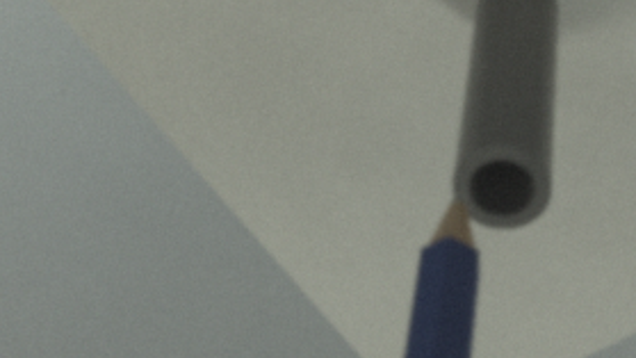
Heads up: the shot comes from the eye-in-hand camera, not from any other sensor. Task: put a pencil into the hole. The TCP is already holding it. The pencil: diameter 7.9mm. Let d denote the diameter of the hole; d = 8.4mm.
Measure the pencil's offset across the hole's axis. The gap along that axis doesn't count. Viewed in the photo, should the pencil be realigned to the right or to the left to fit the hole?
Right
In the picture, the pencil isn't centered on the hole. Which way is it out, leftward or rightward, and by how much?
Leftward, 5 mm
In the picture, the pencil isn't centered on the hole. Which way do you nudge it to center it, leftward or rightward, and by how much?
Rightward, 5 mm
